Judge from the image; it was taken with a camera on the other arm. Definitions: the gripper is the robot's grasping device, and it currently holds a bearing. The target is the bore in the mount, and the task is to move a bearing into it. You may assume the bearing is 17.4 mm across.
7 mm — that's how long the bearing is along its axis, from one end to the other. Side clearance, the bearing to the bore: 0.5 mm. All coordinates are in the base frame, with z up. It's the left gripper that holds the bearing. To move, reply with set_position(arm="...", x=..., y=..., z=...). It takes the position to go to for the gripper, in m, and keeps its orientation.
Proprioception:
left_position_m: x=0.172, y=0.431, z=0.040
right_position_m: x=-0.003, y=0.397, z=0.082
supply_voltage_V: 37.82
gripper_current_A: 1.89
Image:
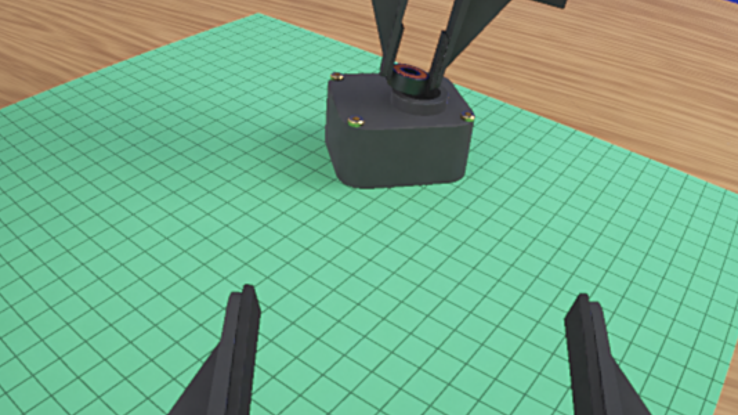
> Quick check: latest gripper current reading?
1.89 A
